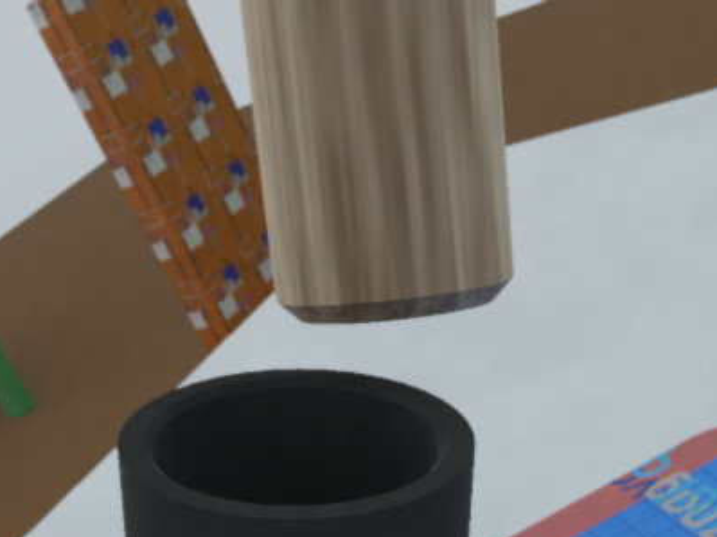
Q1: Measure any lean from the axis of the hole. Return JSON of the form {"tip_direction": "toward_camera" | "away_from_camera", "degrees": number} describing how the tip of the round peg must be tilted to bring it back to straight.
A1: {"tip_direction": "away_from_camera", "degrees": 13}
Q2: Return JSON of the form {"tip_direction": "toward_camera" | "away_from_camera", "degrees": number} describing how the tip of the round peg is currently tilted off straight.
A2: {"tip_direction": "toward_camera", "degrees": 13}
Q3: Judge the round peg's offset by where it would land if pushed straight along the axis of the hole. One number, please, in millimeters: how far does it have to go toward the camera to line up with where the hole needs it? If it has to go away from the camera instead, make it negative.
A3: +16.2 mm
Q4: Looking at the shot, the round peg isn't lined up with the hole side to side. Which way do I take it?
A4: Left
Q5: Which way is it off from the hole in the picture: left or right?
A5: Right
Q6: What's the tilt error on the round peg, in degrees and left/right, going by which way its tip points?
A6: 7° right
